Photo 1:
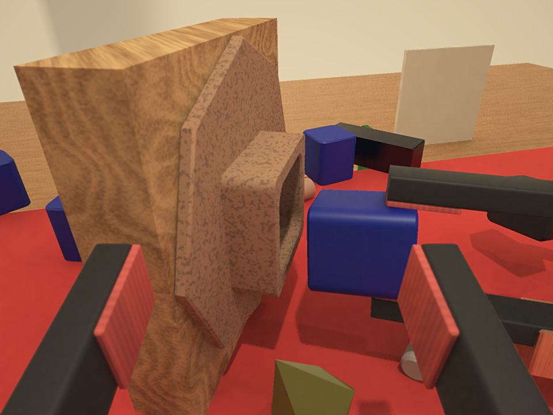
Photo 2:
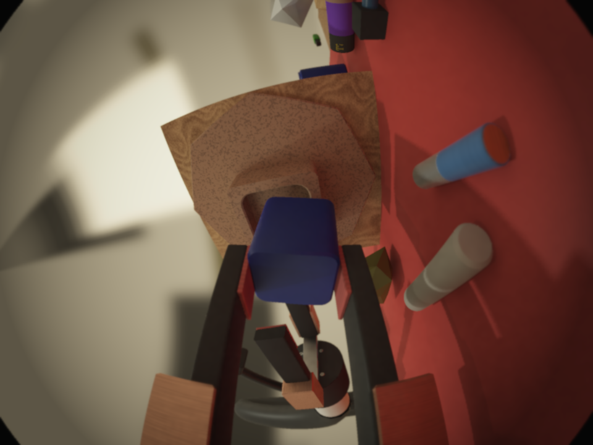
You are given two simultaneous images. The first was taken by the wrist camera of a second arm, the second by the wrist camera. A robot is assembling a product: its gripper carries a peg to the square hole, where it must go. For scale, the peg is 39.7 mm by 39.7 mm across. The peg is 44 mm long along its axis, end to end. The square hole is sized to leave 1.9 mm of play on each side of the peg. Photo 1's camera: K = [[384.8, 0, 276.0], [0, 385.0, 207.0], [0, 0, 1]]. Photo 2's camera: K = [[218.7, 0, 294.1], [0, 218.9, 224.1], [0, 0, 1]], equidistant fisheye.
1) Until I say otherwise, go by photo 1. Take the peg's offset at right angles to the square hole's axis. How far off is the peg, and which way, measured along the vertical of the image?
10.6 mm toward the bottom
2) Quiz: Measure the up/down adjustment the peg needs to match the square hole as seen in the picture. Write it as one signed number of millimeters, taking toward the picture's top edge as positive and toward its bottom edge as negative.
+10.6 mm
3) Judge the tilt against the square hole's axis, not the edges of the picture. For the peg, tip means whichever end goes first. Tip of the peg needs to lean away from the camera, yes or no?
No
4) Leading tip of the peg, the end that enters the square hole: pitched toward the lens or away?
Away
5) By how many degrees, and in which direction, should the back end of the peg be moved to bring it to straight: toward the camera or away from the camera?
2.3°, away from the camera
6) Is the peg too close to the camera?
No.
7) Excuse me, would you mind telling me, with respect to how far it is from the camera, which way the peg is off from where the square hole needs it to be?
Too far from the camera
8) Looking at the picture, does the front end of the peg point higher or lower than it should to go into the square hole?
lower
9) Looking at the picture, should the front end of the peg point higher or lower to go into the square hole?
higher
